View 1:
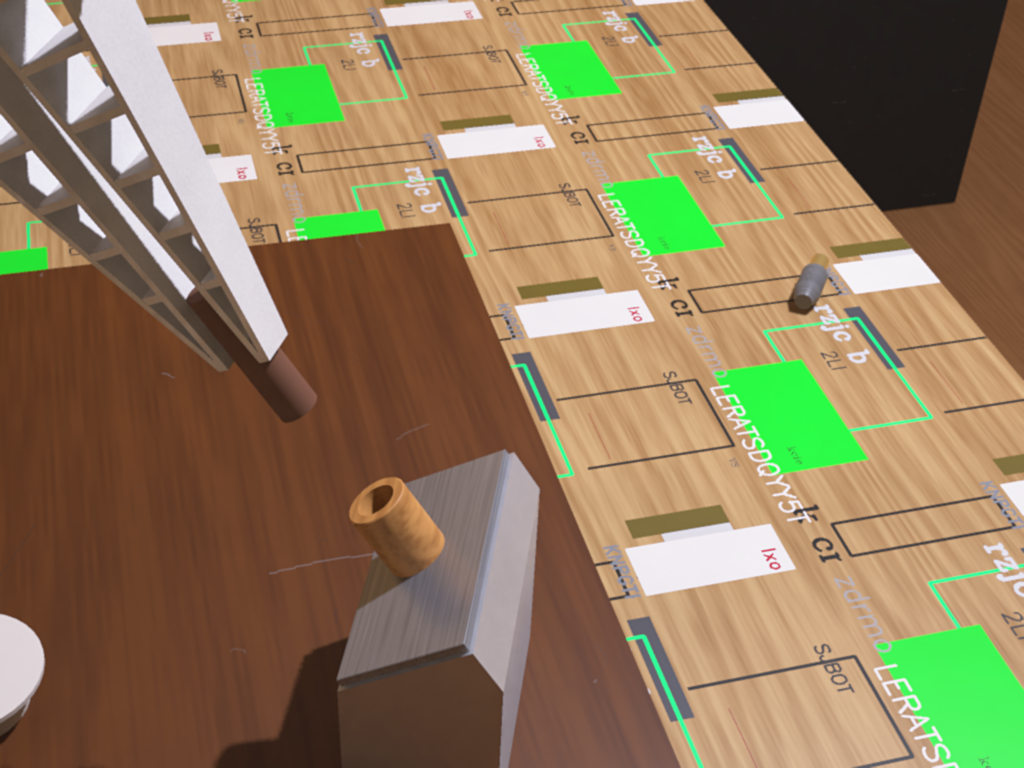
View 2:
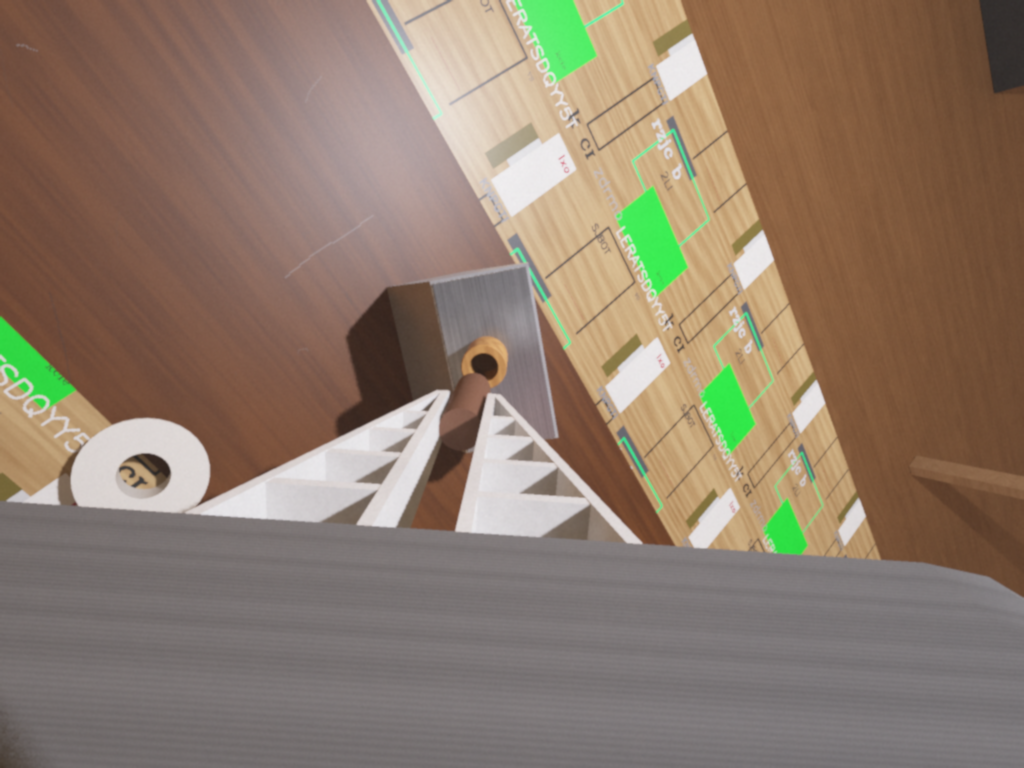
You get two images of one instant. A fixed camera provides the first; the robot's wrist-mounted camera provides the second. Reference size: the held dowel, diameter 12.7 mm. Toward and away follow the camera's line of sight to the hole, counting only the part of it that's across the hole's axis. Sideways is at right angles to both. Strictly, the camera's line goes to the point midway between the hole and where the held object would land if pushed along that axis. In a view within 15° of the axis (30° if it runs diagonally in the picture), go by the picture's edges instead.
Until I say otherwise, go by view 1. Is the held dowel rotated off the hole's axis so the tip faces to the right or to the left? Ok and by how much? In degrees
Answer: 0°
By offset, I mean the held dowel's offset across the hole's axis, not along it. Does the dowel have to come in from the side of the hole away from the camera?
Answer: Yes
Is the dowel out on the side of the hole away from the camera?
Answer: Yes
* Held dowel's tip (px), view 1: (298, 407)
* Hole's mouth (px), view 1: (375, 500)
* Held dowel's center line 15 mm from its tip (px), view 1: (269, 370)
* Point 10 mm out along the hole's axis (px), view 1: (358, 477)
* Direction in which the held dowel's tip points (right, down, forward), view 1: [0.49, 0.72, 0.49]
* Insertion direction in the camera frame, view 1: [0.49, 0.72, 0.49]
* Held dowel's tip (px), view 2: (473, 389)
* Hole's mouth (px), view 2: (483, 367)
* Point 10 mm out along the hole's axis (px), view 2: (482, 372)
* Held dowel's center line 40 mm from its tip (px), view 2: (462, 422)
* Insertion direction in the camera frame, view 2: [0.01, -0.23, 0.97]
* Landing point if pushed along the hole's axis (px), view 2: (480, 367)
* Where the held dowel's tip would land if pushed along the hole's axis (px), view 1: (372, 500)
